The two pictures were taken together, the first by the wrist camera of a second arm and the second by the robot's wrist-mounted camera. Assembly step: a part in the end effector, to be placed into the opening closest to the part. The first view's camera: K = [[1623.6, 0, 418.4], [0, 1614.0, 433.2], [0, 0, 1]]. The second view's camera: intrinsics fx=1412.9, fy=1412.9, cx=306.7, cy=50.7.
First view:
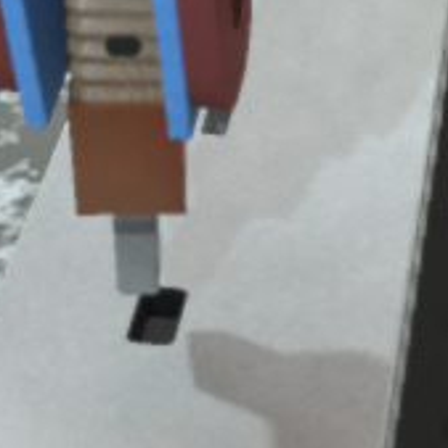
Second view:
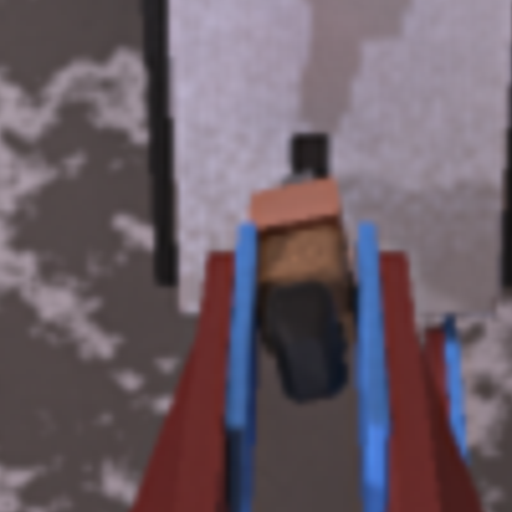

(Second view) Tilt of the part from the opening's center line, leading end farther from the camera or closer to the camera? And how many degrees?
Farther, 7 deg

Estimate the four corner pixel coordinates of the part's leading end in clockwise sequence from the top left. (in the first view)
x=121, y=252, x=159, y=252, x=158, y=294, x=118, y=294

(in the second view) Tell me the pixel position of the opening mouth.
x=310, y=163

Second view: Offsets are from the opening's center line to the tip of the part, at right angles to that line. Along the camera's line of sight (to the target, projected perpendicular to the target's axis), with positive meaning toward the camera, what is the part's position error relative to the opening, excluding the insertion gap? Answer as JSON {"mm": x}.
{"mm": -1.7}

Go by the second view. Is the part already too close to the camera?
No

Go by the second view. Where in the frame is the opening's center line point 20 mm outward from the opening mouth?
x=310, y=239

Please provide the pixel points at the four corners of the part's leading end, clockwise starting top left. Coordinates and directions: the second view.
x=281, y=176, x=312, y=171, x=323, y=226, x=293, y=231

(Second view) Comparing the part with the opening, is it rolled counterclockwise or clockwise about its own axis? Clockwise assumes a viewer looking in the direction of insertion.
Counterclockwise

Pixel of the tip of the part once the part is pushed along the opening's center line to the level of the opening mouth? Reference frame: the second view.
x=303, y=174

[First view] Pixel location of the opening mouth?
x=157, y=315

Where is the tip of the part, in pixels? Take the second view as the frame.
x=302, y=201

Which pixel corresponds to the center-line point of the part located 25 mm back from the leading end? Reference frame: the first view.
x=126, y=54

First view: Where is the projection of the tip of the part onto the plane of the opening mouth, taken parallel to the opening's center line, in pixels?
x=145, y=325

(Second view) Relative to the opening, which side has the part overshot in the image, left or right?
Left

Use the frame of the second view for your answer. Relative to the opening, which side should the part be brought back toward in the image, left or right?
Right

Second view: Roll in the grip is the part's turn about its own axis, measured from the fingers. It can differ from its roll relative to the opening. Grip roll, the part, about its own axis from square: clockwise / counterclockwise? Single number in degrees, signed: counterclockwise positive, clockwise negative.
+11

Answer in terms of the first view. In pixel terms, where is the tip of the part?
x=139, y=273

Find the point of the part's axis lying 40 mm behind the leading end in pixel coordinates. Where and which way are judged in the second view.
x=307, y=346

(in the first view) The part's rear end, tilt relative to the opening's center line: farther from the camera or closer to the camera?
Farther

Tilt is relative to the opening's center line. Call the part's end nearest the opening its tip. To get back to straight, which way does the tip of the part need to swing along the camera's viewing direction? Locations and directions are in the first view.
Away from the camera
